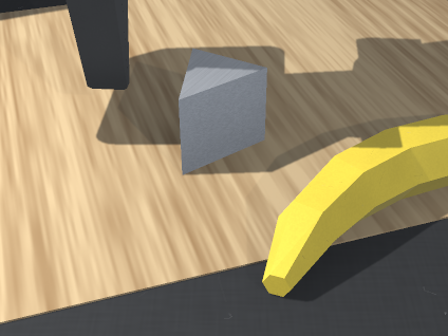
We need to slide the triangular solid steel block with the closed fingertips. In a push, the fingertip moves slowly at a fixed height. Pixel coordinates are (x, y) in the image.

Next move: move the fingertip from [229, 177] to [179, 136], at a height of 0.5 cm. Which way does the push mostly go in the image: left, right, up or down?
left

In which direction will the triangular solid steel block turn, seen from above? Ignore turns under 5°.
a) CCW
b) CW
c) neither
b
